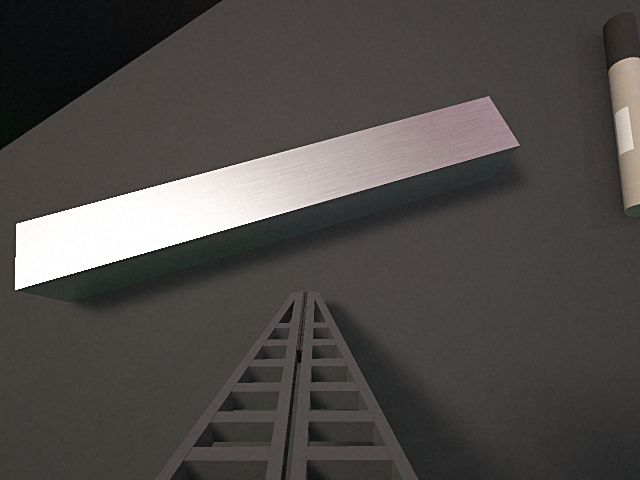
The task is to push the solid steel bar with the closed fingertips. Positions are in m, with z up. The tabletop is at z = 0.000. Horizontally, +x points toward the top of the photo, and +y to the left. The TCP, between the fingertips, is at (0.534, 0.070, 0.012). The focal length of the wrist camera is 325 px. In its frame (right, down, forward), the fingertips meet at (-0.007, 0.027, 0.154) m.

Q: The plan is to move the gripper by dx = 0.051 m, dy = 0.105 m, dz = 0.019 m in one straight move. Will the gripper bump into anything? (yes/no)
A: yes

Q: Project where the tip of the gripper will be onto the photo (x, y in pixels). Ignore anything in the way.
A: (88, 185)
